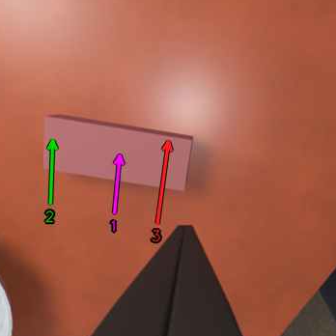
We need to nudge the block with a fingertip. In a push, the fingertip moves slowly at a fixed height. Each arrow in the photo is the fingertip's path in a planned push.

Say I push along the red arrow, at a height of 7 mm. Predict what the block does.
It slides, and turns counterclockwise by about 30° (seen from above).
